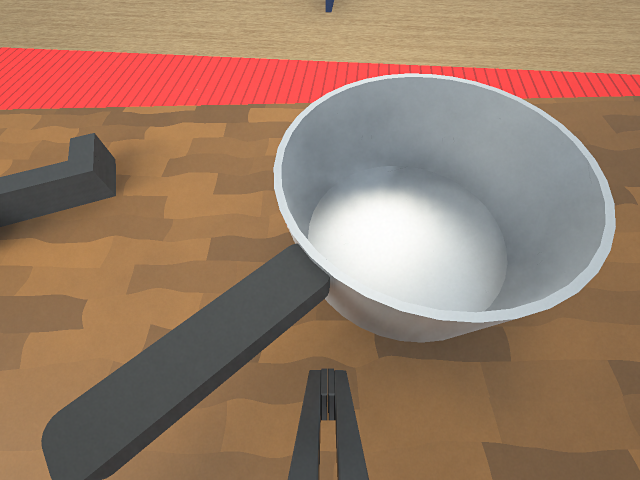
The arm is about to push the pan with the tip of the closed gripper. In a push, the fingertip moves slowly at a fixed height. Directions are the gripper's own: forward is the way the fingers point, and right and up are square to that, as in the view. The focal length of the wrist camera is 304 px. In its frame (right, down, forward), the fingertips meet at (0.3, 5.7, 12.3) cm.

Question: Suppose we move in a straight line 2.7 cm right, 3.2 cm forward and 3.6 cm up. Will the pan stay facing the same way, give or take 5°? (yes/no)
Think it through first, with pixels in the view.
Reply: The push goes from (327, 379) to (382, 272).
In the view, it goes mostly up.
The center of mass is at (406, 221). Projected to the push's height, it's at (408, 214).
The push's line passes through the center of mass.
Pushing up, through the center of mass, slides it with almost no turn.
Answer: yes
